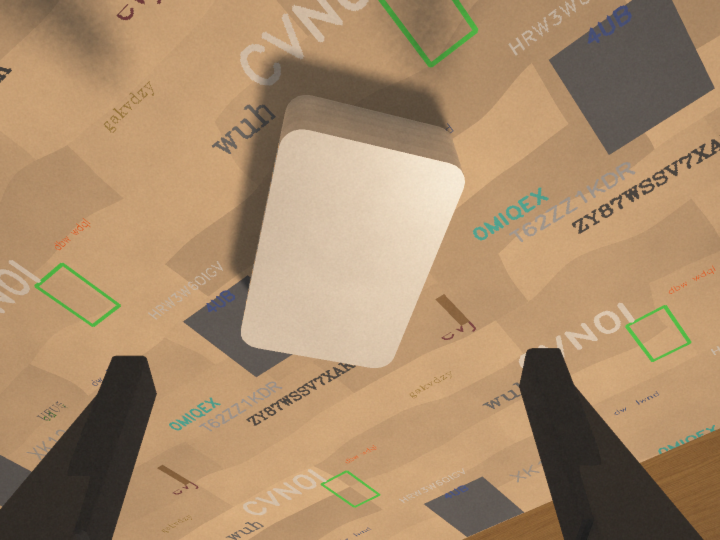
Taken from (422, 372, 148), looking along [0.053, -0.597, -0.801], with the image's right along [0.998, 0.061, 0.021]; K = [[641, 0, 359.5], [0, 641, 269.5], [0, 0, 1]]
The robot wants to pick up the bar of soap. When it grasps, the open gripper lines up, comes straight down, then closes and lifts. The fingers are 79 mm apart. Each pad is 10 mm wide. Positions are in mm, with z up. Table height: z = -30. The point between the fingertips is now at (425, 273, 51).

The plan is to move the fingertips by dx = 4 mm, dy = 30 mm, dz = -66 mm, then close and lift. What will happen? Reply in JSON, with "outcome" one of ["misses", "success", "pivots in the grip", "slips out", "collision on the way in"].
{"outcome": "slips out"}

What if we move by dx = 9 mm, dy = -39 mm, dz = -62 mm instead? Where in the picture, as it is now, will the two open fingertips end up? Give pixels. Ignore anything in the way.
(241, 320) and (482, 316)

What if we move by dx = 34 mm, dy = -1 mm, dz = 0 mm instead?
(314, 383) and (675, 376)

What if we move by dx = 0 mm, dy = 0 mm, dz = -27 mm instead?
(178, 295) and (497, 290)

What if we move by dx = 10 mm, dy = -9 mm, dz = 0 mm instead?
(203, 403) and (558, 396)

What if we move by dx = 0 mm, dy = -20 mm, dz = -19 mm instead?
(180, 376) and (488, 370)
